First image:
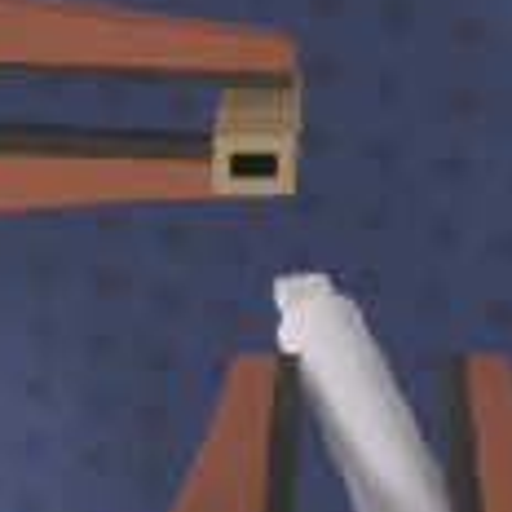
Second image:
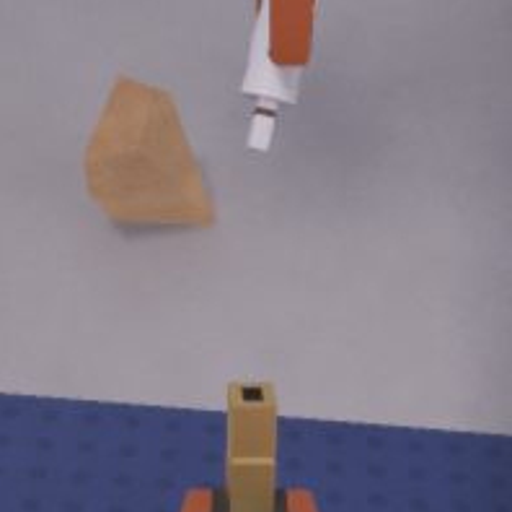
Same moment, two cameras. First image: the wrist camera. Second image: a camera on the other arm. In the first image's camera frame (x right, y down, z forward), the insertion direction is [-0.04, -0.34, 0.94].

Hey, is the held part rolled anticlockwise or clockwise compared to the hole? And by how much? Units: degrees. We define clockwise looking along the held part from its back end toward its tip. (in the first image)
0°
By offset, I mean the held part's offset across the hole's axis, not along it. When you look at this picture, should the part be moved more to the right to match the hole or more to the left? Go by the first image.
left
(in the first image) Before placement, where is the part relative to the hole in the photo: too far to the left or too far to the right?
It's too far to the right.
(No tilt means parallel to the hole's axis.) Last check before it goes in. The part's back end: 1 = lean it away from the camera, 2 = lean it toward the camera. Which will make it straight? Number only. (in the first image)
2
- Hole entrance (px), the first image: (254, 165)
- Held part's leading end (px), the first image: (299, 286)
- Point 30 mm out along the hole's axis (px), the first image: (239, 282)
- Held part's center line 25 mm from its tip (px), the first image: (390, 472)
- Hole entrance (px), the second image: (252, 394)
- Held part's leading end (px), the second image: (256, 150)
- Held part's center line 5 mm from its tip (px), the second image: (265, 108)
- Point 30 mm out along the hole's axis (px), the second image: (257, 161)
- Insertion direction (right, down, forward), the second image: [-0.03, 0.90, 0.43]
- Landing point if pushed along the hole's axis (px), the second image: (251, 378)
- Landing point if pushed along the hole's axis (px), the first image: (306, 168)
